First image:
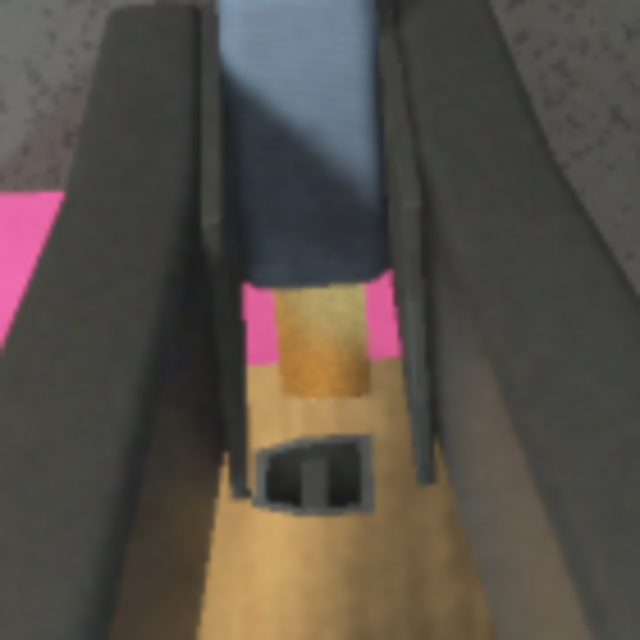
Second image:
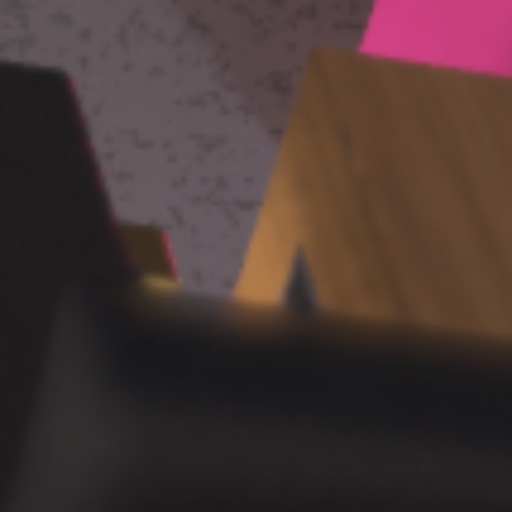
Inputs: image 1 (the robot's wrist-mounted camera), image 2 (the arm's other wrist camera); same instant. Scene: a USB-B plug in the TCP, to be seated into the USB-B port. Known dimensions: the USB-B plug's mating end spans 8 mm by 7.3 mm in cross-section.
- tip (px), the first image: (324, 372)
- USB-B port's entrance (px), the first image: (313, 475)
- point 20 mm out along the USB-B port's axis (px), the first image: (297, 279)
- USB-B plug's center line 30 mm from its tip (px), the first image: (300, 52)
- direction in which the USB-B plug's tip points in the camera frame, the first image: [0.05, 0.87, 0.50]
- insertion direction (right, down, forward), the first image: [0.05, 0.87, 0.50]
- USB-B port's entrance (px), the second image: (293, 336)
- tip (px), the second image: (161, 297)
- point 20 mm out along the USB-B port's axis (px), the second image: (31, 299)
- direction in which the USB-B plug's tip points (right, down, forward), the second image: [0.98, 0.14, 0.15]
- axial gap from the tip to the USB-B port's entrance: 10.5 mm
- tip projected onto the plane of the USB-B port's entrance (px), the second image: (299, 317)
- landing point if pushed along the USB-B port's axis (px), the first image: (332, 473)

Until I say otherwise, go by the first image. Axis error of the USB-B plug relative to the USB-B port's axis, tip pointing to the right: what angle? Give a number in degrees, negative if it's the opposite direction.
0

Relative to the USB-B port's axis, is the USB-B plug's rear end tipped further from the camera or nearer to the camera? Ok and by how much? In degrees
0°

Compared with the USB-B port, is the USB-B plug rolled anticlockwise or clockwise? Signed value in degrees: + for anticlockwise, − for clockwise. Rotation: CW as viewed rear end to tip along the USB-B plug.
2

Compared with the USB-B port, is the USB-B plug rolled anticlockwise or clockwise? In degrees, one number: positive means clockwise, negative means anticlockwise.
-2
